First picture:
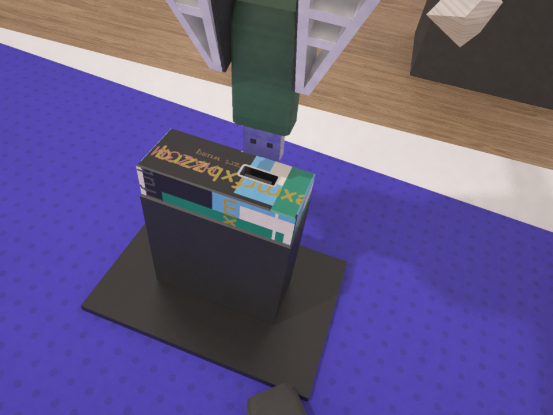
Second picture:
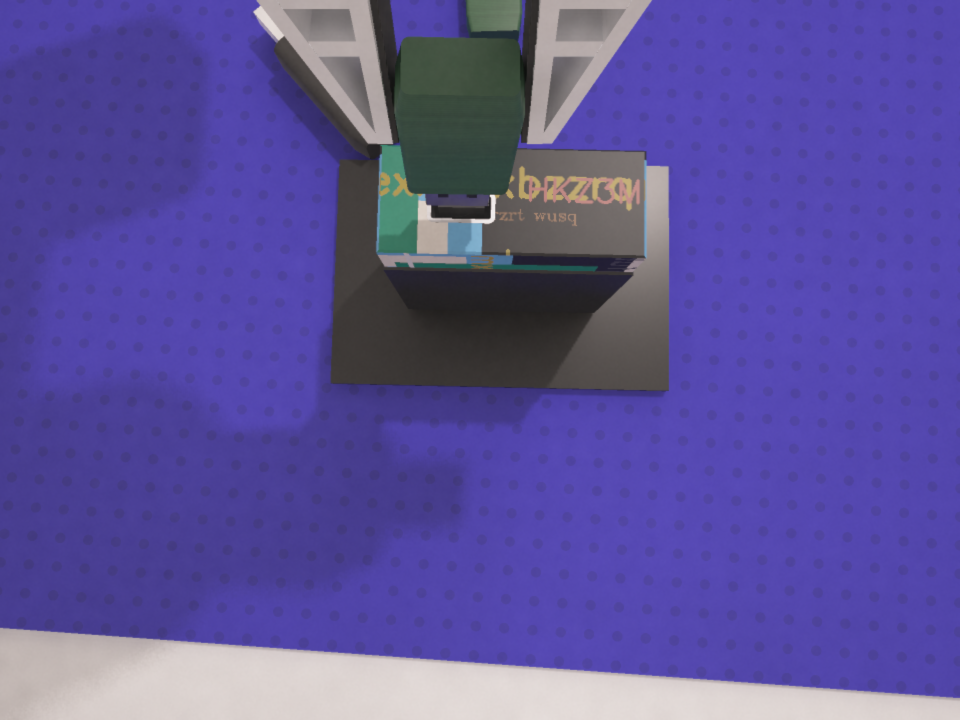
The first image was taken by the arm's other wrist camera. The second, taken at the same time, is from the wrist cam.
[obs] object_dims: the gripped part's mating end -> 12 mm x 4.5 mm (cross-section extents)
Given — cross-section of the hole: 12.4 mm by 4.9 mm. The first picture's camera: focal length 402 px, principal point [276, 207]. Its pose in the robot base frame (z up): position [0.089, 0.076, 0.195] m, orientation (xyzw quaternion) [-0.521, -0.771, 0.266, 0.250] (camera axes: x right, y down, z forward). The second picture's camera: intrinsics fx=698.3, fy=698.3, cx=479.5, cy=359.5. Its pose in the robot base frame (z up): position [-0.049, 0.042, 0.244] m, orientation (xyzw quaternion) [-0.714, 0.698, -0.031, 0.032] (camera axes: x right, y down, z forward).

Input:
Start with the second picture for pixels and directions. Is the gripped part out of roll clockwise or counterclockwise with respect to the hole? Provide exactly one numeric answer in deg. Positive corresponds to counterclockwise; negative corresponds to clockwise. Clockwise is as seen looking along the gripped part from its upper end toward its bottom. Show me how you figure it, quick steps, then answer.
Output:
Across its bottom, its midline runs from [425, 194] to [488, 195]
Matched to the hole, that would run from [425, 193] to [488, 195]
So it's rolled about 1° counterclockwise
Answer: 1
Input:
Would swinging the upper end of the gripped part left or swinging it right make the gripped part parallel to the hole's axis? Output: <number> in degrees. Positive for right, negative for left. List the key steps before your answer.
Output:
Bottom at [457, 194]
30 mm back along its center line: [459, 124]
If it were straight, that would be at [450, 129]
The difference has a component of 8.8 px right
At about 6.69 px/mm, that's 8.8 / 6.69 = 1.3 mm
Its upper end leans asin(1.3 / 30) = 2° that way, so its bottom points left
Answer: -2
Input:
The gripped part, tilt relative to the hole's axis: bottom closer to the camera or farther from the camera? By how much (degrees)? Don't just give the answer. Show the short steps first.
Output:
Bottom at [457, 194]
30 mm back along its center line: [459, 124]
If it were straight, that would be at [450, 129]
The difference has a component of 4.2 px farther from the camera
At about 6.47 px/mm, that's 4.2 / 6.47 = 0.6 mm
Its upper end leans asin(0.6 / 30) = 1° that way, so its bottom points closer to the camera
Answer: Closer, 1°
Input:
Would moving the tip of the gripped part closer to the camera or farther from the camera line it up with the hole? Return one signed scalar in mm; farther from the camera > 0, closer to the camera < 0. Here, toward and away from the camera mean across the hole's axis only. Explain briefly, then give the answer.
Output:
The second picture: bottom at [457, 194], hole at [461, 207]
The first picture: bottom at [263, 153], hole at [259, 175]
Let g be the gap along the axis, d the offset away from the second picture's camera, and s the offset to the right in the second picture
s ≈ -0.5 mm
In the second picture it looks 2.4 mm out along the axis: 0.3 g + 0.95 d + 0.01 s = 2.4
In the first picture it looks 7.2 mm out along the axis: 0.73 g - 0.67 d + 0.12 s = 7.2
Solving: g = 9.5 mm, d = -0.5 mm
Answer: 0.5
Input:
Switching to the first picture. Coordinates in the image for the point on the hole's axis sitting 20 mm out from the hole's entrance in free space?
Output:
[264, 126]
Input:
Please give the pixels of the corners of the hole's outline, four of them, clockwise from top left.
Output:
[244, 165], [278, 176], [273, 185], [238, 174]
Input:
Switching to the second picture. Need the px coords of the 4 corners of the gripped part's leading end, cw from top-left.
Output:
[426, 183], [488, 183], [488, 206], [425, 205]
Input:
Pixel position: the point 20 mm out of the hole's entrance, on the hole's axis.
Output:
[458, 172]
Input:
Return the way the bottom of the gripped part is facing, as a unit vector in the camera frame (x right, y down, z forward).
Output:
[-0.04, 0.11, 0.99]
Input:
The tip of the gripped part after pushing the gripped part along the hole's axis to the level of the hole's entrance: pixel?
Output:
[458, 209]
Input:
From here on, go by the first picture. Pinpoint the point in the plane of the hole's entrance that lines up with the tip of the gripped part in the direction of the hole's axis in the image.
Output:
[260, 175]
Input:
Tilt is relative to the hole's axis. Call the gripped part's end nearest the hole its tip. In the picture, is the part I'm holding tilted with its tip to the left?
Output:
No
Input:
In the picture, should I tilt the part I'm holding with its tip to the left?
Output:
Yes
